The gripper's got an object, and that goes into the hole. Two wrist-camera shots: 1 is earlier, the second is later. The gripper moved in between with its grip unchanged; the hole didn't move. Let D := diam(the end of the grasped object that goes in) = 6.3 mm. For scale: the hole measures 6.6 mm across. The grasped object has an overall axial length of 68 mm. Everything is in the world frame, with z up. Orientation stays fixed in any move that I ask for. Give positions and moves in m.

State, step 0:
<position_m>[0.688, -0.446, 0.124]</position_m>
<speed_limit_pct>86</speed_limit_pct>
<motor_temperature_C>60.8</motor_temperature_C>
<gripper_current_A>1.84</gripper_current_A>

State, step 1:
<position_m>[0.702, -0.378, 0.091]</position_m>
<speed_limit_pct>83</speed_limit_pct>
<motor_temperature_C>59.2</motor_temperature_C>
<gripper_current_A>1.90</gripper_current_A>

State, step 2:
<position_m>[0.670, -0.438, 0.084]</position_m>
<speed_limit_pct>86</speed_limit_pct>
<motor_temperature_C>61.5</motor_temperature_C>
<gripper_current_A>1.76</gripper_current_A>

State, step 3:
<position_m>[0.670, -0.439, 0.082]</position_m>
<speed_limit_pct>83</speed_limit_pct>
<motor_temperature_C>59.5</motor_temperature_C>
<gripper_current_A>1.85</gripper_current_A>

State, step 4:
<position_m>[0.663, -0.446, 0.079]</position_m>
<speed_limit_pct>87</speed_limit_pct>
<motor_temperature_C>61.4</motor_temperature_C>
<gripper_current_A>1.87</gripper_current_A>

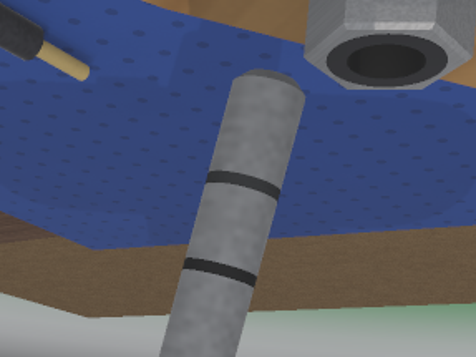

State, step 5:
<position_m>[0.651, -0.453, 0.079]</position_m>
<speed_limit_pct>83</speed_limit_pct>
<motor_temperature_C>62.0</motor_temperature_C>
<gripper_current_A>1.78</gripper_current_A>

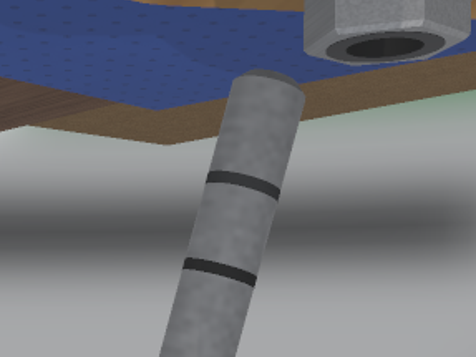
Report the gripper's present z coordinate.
0.079

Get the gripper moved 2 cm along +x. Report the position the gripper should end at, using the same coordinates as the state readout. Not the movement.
[0.671, -0.453, 0.079]

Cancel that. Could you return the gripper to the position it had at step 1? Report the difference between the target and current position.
[0.051, 0.075, 0.012]
